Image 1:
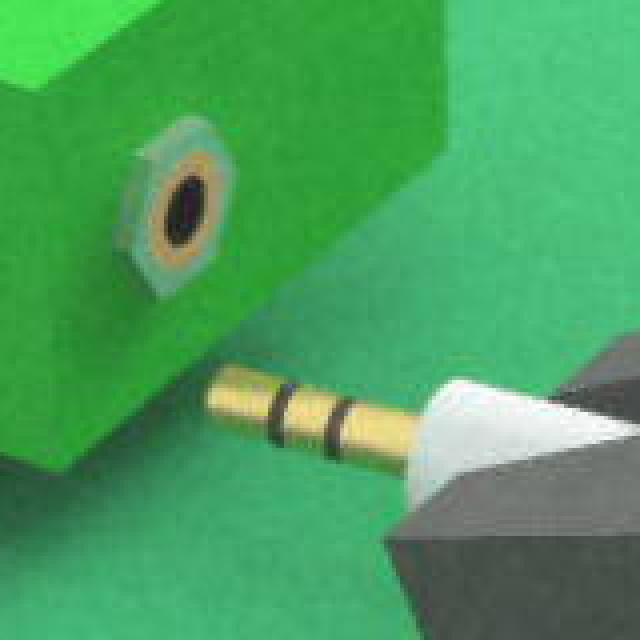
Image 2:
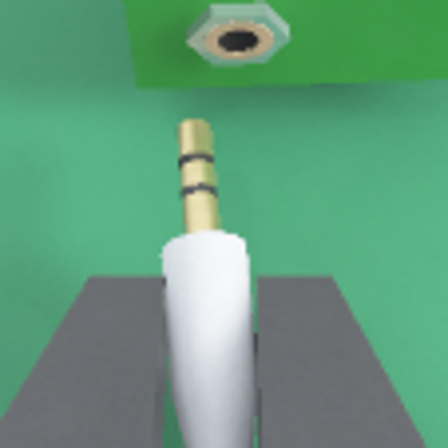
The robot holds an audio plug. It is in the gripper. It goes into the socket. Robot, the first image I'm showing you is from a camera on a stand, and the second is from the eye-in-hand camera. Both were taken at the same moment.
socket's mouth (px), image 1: (184, 211)
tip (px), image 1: (216, 396)
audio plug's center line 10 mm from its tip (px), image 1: (377, 438)
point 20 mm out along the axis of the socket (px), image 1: (497, 308)
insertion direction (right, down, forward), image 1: [-0.84, -0.19, 0.50]
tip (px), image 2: (193, 124)
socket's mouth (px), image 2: (238, 40)
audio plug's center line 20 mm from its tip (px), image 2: (208, 309)
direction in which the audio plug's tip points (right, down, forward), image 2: [-0.09, -0.86, 0.51]
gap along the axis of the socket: 5.0 mm
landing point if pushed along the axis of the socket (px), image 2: (192, 82)
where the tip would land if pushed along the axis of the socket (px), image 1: (141, 371)
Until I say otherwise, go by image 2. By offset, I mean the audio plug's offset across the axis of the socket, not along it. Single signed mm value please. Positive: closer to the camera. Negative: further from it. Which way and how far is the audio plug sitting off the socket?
-7.6
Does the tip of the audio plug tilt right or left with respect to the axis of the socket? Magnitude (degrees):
left, 3.0 degrees
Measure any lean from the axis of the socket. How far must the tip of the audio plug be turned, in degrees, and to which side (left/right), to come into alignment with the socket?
3.0 degrees, right
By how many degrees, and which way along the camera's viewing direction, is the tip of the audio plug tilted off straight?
1.6° away from the camera
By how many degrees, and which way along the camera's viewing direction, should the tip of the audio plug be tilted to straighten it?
1.6° toward the camera
